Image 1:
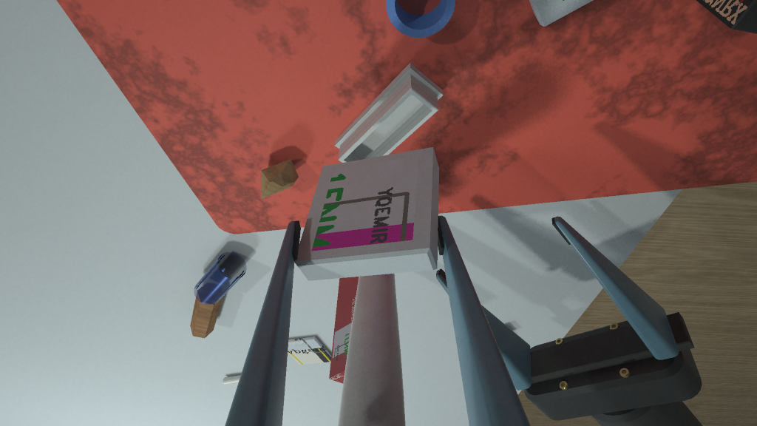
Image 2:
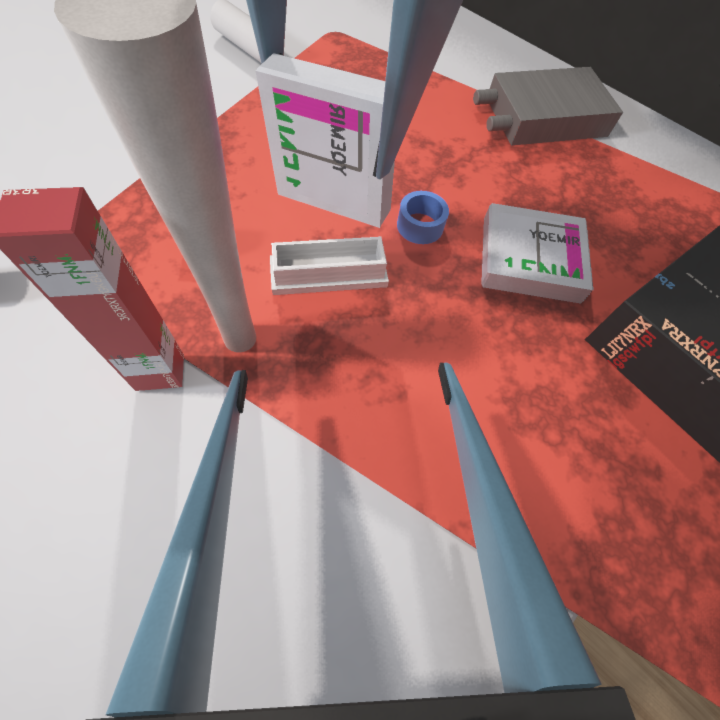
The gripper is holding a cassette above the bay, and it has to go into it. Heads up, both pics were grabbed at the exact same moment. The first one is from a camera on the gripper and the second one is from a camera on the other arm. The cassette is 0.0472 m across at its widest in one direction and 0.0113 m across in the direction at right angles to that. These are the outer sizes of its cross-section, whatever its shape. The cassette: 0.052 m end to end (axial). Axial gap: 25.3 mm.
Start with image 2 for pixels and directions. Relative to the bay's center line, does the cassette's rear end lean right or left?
left
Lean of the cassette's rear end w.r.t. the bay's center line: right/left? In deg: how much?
3° left
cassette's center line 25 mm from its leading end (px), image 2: (330, 150)
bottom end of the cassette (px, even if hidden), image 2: (333, 204)
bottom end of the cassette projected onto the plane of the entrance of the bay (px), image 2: (332, 245)
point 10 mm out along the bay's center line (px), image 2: (329, 237)
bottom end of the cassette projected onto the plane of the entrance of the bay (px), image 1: (381, 128)
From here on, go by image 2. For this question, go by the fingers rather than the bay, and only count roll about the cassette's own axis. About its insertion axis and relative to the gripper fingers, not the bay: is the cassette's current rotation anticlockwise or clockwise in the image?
anticlockwise
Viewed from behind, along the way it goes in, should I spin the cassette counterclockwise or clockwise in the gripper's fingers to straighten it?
clockwise
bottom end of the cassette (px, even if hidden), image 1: (380, 165)
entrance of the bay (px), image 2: (329, 252)
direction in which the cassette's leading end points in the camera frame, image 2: [0.00, 0.51, 0.86]
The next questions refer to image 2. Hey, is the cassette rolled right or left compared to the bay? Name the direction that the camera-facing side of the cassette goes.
left
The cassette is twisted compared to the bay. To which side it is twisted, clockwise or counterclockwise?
Clockwise
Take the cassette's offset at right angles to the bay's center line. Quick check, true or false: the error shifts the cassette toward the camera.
False
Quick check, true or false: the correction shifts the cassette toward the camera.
True
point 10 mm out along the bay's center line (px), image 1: (385, 150)
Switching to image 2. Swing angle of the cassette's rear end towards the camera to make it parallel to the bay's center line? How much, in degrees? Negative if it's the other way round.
3
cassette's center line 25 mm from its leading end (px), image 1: (373, 209)
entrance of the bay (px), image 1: (385, 136)
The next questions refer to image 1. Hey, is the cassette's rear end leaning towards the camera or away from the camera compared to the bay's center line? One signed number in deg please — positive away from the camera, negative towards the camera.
0
